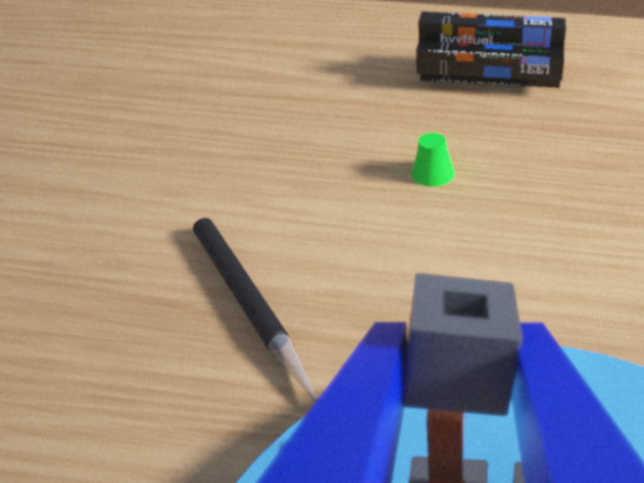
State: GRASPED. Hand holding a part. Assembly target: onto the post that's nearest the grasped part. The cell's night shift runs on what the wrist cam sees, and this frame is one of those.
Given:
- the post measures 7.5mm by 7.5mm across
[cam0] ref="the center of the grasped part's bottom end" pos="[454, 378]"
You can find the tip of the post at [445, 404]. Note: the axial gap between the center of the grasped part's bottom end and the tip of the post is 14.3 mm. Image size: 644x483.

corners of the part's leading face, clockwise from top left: [406, 343], [501, 352], [508, 418], [400, 408]
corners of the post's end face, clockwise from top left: [429, 388], [465, 390], [462, 421], [425, 419]
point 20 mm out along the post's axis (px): [445, 342]
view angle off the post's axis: 34.3°
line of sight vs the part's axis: 52.3°
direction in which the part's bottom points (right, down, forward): [-0.13, 0.92, 0.38]
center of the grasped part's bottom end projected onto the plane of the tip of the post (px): [454, 422]
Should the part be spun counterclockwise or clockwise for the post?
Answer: Clockwise
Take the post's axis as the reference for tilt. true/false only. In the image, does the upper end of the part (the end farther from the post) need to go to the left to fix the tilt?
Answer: true
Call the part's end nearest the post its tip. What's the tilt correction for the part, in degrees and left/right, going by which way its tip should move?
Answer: 7.3° right
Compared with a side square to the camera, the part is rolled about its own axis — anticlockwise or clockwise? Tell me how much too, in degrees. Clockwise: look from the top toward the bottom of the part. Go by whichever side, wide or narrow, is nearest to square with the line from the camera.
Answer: 6.0° anticlockwise
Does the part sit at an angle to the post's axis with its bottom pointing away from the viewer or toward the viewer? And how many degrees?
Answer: 15.6° toward
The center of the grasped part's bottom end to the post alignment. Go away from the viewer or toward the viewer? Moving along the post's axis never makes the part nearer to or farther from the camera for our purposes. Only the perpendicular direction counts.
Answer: away
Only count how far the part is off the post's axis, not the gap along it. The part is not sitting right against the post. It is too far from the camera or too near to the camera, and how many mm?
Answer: Too near to the camera, by 4.1 mm.
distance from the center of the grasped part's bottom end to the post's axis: 4.4 mm
